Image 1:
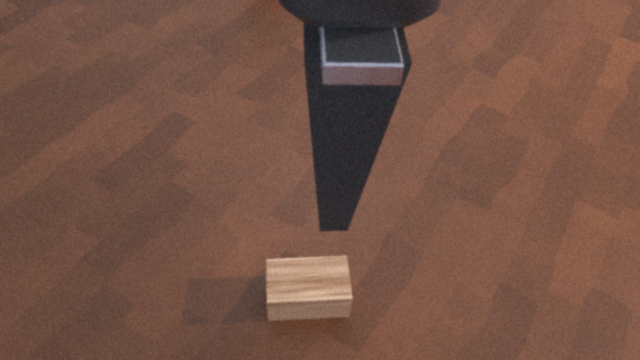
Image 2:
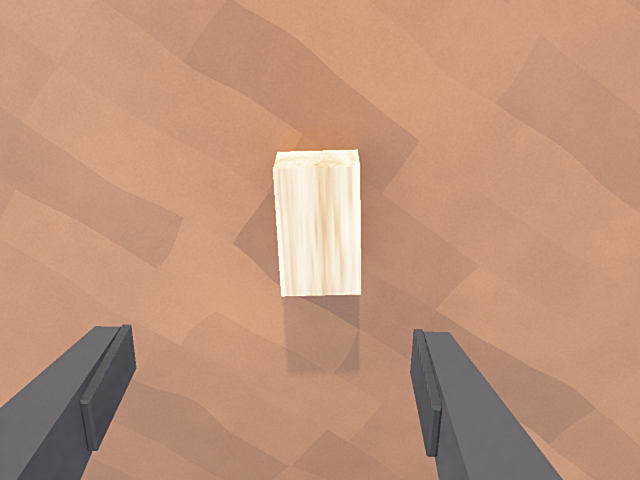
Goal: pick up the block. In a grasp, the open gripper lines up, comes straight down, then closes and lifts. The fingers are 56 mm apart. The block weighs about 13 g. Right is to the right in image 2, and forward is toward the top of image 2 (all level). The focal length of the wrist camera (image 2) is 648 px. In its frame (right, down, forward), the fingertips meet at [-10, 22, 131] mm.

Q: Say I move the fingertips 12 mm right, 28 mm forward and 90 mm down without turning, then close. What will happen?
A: The fingers miss it, and close on air.
